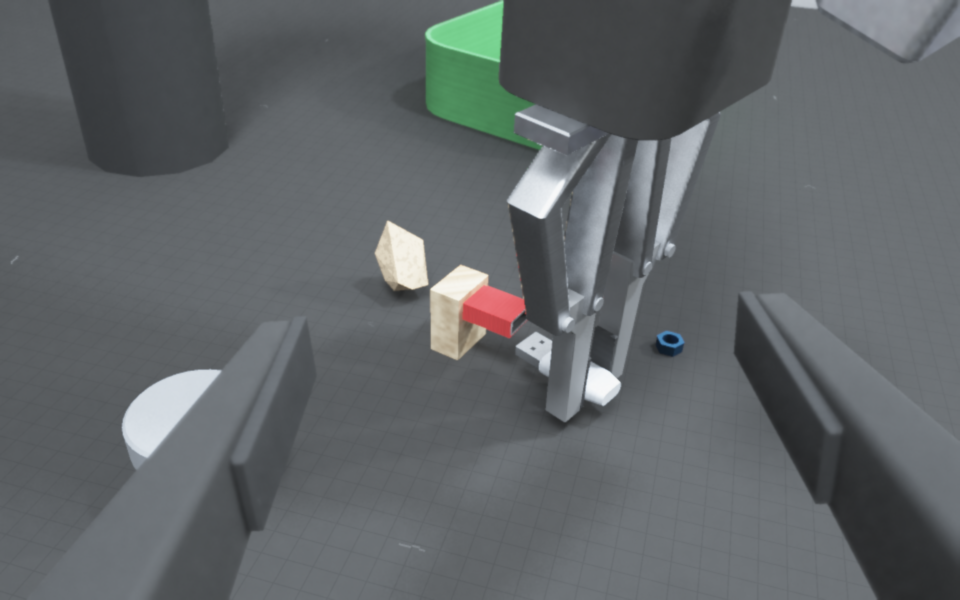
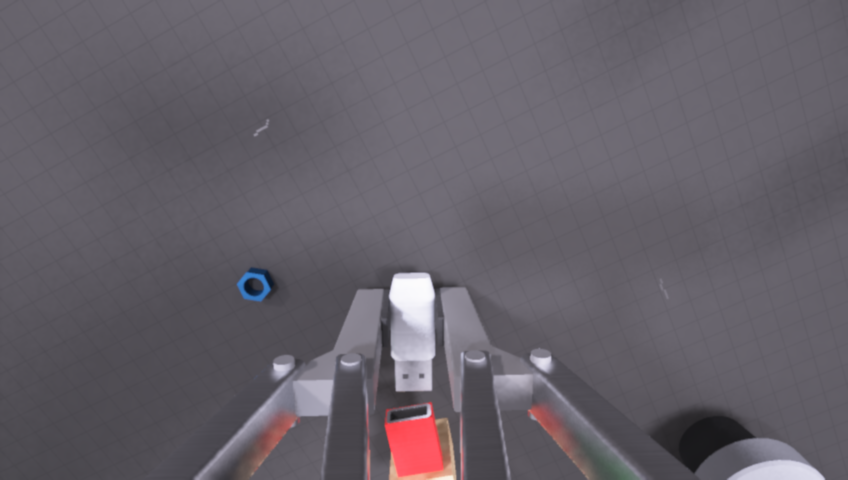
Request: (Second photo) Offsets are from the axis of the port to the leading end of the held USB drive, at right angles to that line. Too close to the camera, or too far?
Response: Too far.
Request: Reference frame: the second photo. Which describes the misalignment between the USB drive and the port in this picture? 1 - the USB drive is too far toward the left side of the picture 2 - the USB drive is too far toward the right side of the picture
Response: 2
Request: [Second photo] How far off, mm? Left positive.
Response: -3.5 mm
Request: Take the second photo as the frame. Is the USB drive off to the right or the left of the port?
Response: It's off to the right.
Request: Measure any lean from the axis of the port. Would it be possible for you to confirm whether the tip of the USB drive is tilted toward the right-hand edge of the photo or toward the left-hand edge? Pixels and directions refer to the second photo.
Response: It is tilted toward the left-hand edge.
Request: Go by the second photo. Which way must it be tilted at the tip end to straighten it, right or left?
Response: right
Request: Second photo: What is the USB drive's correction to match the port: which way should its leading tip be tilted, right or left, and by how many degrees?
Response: Right, 10.0 degrees
